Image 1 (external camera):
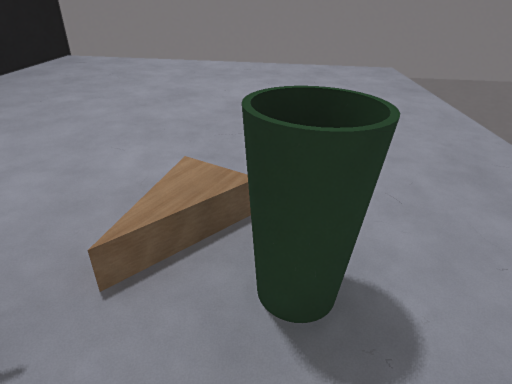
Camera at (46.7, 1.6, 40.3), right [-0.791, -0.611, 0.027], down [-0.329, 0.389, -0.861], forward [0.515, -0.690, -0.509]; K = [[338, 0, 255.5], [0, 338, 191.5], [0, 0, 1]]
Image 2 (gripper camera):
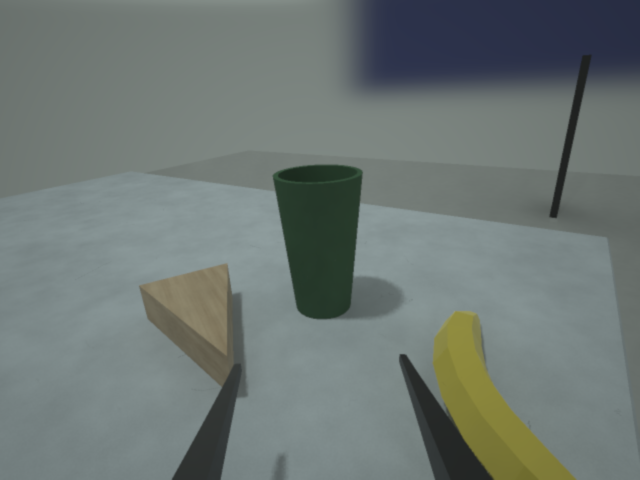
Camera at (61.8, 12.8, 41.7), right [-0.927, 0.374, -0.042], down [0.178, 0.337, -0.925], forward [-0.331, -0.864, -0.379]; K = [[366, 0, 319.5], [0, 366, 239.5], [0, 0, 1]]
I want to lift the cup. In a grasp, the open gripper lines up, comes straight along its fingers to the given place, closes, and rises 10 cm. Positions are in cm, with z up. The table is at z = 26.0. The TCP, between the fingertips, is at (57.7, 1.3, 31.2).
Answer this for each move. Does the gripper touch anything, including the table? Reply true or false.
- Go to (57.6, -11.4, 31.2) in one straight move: true
